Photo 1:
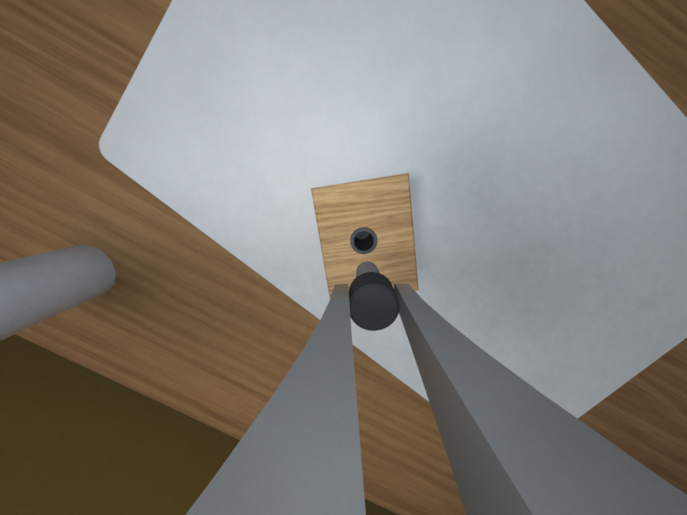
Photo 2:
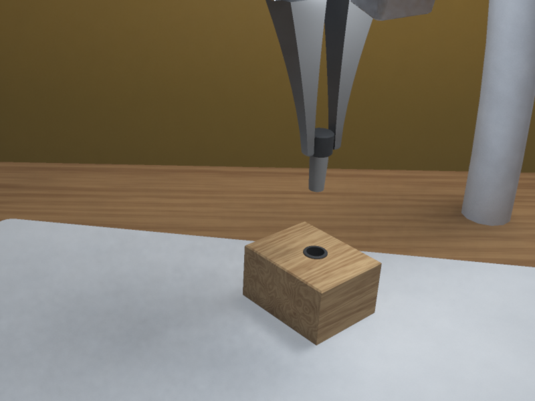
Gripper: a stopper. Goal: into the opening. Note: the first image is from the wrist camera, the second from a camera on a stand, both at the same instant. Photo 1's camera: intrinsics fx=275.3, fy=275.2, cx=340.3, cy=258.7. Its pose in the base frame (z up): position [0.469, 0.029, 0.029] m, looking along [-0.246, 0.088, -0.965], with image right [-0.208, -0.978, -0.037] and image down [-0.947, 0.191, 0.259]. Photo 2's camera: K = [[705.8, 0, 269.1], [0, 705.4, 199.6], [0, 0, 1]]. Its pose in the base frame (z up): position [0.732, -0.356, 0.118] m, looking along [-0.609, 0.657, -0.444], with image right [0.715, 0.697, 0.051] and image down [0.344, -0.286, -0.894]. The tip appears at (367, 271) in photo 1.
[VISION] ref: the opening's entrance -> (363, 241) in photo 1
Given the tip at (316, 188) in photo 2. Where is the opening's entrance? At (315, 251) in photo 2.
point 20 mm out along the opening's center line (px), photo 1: (365, 247)
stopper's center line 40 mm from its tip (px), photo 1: (372, 301)
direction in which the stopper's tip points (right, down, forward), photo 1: [0.04, -0.26, 0.97]
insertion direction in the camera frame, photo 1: [0.04, -0.26, 0.97]
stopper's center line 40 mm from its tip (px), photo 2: (320, 140)
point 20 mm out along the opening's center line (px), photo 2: (317, 229)
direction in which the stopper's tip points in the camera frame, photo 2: [-0.05, 0.89, 0.44]
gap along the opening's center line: 52.8 mm
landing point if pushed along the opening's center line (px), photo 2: (310, 247)
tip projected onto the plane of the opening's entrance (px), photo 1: (363, 249)
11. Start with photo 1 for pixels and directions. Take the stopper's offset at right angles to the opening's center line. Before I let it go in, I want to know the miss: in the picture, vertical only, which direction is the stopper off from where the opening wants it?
Down
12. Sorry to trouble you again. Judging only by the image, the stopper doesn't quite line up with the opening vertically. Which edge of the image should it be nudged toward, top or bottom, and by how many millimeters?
Top, 6.6 mm
